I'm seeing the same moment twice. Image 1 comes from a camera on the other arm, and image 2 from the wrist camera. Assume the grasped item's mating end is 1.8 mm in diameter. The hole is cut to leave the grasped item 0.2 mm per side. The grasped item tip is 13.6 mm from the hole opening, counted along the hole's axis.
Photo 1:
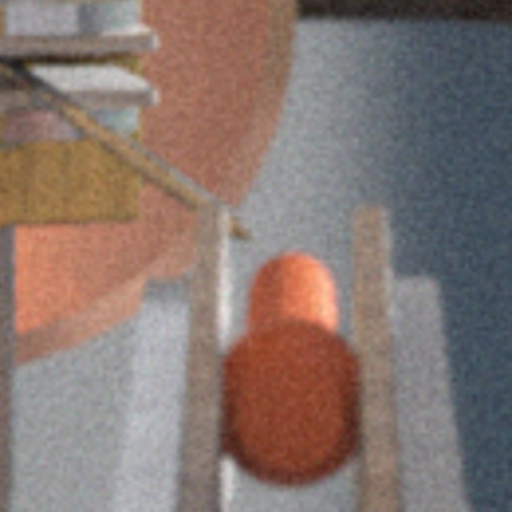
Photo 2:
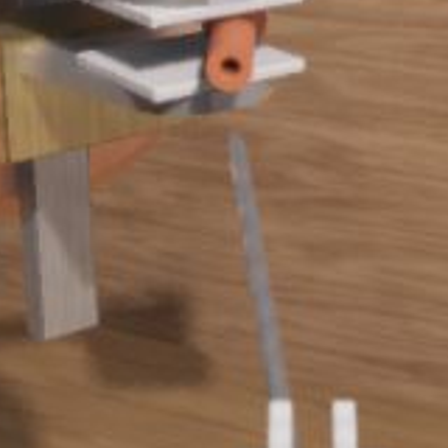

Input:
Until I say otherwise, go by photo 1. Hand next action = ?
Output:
Tilt the grasped item's back end 29 degrees right and 8 degrees down in the image, pivoting on its tip. Move the grasped item 2.7 mm right and 0.6 mm down in the image. Then guide it straight in.
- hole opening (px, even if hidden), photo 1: [290, 296]
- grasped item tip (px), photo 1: [252, 238]
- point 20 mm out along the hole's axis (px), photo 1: [290, 228]
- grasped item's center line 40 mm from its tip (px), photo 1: [40, 90]
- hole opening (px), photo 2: [230, 68]
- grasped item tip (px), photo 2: [233, 129]
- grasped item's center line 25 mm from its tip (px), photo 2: [268, 332]
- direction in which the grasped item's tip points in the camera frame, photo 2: [-0.16, -0.68, 0.72]
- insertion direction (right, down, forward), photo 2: [-0.02, -0.25, 0.97]
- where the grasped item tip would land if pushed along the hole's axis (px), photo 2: [236, 90]
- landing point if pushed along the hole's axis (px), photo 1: [248, 285]

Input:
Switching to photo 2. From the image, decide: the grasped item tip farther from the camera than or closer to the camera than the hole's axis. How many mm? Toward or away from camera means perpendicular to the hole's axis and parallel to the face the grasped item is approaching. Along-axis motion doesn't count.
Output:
farther, 2.6 mm
